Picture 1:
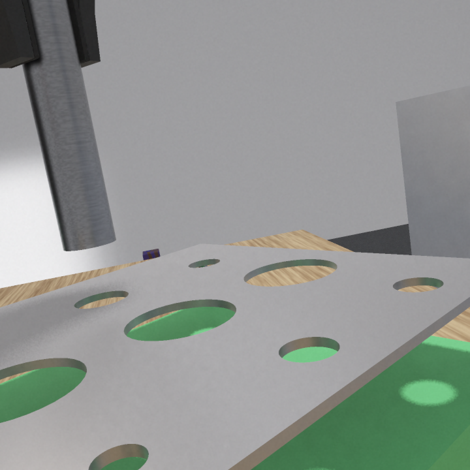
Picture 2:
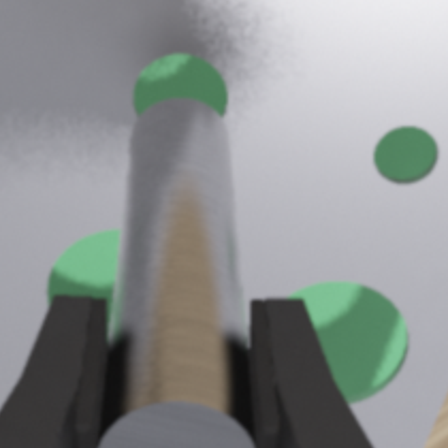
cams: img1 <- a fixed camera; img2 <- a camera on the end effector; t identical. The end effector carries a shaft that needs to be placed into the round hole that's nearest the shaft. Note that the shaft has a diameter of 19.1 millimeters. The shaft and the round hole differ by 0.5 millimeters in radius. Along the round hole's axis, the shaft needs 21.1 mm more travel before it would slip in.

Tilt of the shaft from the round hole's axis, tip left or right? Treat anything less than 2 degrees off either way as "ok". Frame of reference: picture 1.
ok
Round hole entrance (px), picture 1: (101, 299)
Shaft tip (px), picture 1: (90, 244)
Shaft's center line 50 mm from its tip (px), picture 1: (60, 105)
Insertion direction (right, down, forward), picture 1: [0.16, 0.97, 0.17]
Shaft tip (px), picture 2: (180, 143)
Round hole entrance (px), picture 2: (180, 98)
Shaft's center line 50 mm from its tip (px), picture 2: (178, 292)
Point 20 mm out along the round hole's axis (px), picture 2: (179, 140)
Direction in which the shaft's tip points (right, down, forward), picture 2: [-0.01, -0.34, 0.94]
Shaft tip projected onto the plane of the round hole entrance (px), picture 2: (180, 98)
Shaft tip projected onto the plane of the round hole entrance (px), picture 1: (101, 299)

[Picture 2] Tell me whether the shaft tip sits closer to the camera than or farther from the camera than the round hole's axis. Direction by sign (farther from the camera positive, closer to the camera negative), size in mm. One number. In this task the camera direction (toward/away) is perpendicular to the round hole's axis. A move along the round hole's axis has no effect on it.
0.0
